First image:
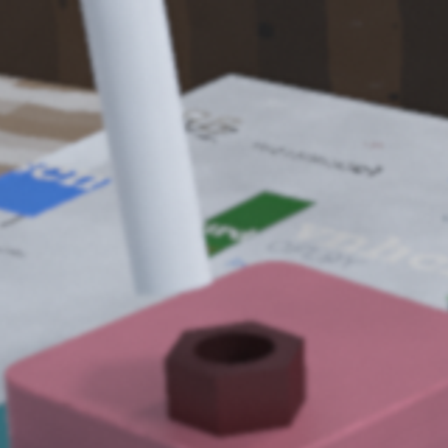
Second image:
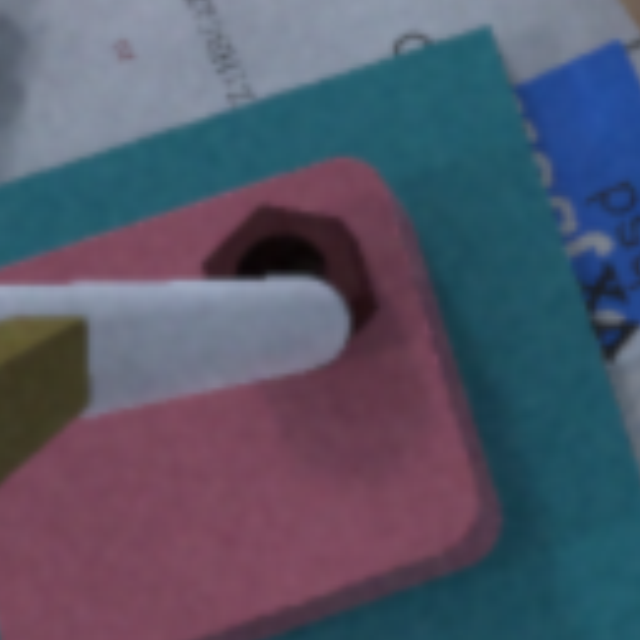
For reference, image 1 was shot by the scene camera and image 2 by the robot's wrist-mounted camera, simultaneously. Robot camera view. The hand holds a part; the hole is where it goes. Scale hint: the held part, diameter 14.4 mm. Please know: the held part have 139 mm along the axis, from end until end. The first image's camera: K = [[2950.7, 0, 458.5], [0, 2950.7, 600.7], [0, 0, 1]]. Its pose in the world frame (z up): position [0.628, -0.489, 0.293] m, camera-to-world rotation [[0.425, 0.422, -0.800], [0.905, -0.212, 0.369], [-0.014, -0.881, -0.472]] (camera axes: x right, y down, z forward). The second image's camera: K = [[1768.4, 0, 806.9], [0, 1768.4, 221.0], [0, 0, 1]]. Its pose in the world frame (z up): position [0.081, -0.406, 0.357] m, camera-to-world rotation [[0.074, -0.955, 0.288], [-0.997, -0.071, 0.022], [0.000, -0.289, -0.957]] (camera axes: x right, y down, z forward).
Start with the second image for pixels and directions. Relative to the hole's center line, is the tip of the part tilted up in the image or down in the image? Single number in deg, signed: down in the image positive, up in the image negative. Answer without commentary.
-15
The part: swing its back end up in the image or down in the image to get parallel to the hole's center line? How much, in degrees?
15° up
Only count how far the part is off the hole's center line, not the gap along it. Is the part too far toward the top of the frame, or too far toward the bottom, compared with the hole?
Too far toward the bottom
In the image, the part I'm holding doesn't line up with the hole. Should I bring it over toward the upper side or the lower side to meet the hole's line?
upper
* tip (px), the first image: (172, 287)
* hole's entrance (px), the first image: (234, 348)
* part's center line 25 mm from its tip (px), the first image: (149, 154)
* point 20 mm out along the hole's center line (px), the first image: (229, 247)
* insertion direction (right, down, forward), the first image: [0.01, 0.88, 0.47]
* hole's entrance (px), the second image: (281, 277)
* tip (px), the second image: (303, 324)
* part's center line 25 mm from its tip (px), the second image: (254, 329)
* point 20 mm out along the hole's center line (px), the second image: (244, 244)
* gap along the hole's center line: 10 mm
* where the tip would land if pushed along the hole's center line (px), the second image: (320, 338)
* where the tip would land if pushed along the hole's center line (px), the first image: (175, 337)
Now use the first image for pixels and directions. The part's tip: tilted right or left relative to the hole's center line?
right
